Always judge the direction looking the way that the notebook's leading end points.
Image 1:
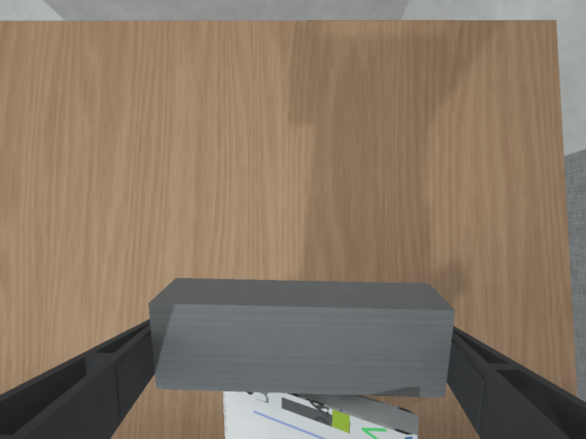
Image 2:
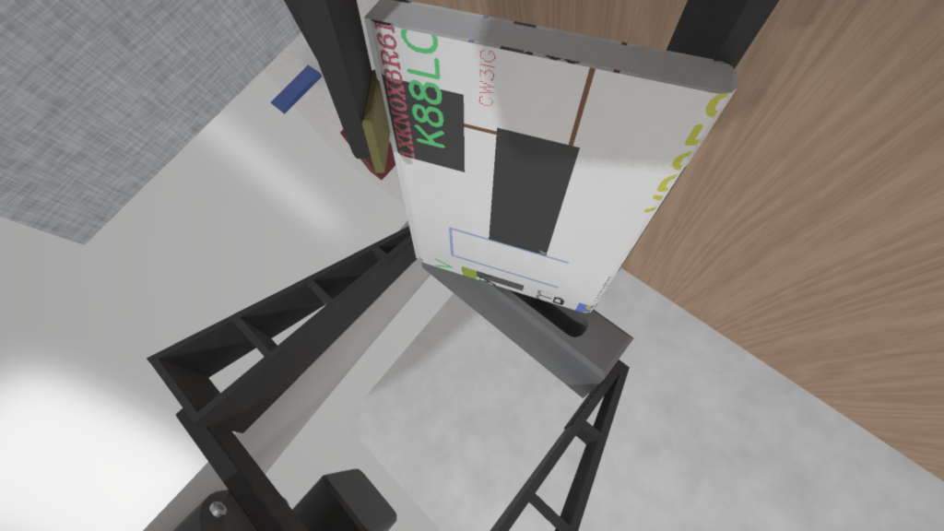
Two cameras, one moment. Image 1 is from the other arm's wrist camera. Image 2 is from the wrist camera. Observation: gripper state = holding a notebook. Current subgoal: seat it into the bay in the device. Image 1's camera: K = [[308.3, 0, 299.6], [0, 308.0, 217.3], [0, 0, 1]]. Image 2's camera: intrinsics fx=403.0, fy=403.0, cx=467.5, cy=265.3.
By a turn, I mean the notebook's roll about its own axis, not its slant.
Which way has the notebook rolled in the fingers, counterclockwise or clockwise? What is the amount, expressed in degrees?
20° clockwise
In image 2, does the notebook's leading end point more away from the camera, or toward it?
away
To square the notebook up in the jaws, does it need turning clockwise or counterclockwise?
counterclockwise
